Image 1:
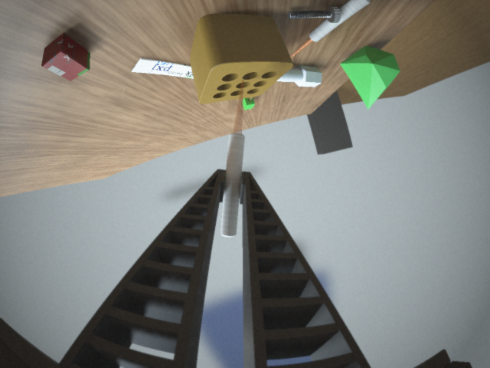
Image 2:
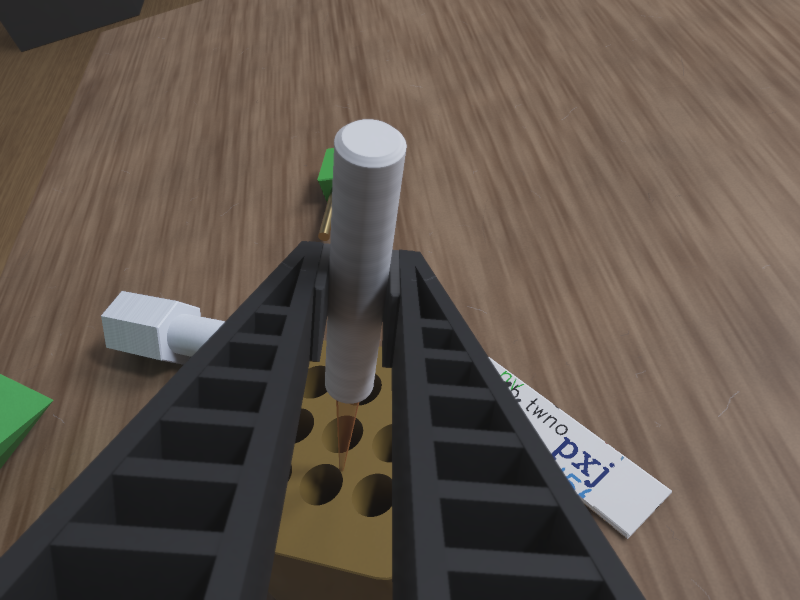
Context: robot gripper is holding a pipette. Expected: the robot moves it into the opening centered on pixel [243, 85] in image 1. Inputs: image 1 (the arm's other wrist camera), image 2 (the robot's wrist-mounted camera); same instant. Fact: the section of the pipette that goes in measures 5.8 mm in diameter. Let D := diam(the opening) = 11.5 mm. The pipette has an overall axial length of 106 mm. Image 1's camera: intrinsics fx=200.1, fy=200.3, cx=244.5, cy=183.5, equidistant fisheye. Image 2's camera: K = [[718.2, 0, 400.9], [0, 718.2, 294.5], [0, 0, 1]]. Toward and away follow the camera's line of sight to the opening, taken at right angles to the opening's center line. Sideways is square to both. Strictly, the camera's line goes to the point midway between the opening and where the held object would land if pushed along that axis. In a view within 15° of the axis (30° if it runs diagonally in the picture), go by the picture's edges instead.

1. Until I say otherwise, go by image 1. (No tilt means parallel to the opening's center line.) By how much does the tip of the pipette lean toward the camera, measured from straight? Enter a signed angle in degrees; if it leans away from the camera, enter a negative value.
-8°
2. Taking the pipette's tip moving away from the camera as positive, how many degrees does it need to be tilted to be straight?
-8°
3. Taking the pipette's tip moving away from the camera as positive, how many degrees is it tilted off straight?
8°
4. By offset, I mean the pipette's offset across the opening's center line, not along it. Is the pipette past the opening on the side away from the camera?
No
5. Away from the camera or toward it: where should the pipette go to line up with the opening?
Away from it
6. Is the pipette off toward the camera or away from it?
toward
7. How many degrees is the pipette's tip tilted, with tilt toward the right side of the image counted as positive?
19°
